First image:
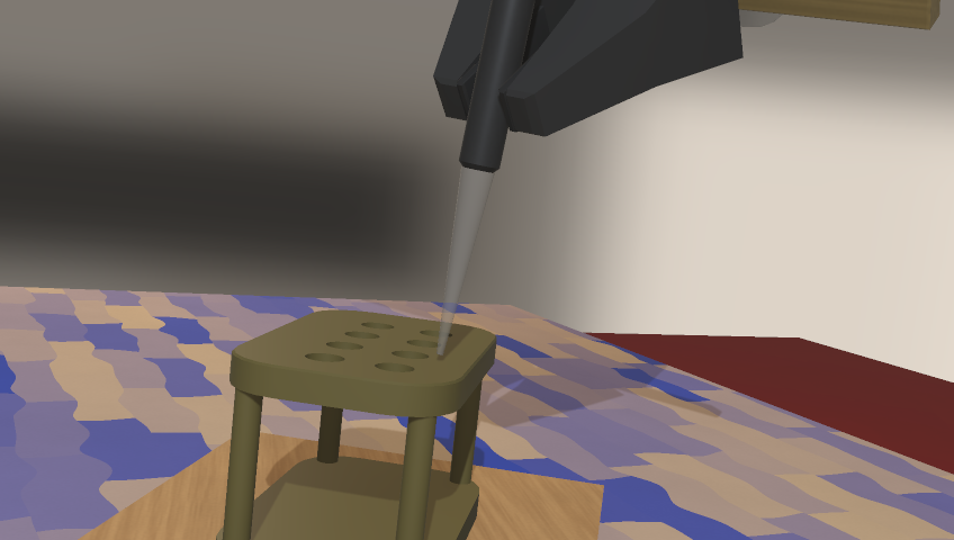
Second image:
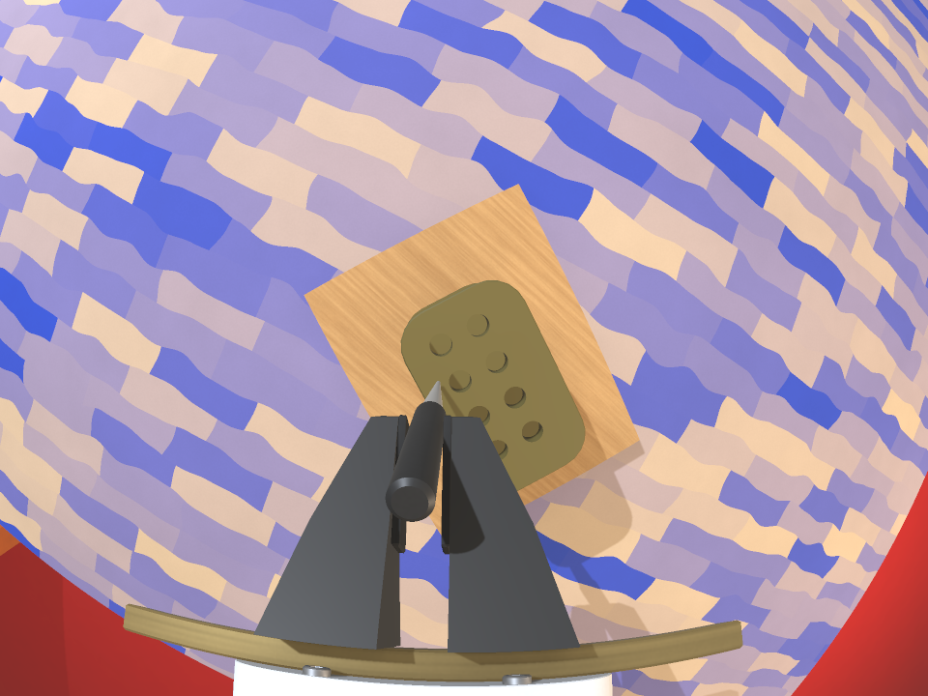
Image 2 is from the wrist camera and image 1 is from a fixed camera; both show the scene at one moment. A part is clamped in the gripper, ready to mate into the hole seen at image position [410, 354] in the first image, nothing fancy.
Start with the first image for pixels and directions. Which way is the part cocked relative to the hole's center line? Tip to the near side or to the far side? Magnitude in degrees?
Far side, 1 deg
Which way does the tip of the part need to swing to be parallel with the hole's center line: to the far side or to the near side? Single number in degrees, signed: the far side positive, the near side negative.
-1
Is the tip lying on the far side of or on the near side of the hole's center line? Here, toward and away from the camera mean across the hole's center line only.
Near side
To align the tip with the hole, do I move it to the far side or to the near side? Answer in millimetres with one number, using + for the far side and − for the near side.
4.3
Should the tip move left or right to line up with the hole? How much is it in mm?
Left, 5.6 mm
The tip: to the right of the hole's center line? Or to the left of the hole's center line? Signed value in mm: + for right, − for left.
5.6
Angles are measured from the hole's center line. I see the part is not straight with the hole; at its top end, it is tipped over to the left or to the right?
It is tipped to the right.
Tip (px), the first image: (439, 354)
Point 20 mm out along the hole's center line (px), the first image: (421, 252)
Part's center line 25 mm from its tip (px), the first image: (466, 224)
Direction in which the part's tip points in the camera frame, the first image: [-0.20, 0.97, 0.13]
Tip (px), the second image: (438, 382)
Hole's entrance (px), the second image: (460, 381)
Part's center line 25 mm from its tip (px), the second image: (433, 404)
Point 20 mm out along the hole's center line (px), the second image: (465, 394)
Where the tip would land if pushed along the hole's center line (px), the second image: (438, 381)
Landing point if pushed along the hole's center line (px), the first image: (438, 362)
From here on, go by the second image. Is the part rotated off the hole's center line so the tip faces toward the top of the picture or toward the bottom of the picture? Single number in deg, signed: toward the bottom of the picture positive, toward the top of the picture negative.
-3
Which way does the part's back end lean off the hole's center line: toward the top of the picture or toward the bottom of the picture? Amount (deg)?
Down, 3 deg
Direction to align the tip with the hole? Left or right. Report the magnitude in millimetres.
Right, 7.0 mm
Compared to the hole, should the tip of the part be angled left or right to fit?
Left.
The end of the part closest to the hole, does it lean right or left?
It leans right.
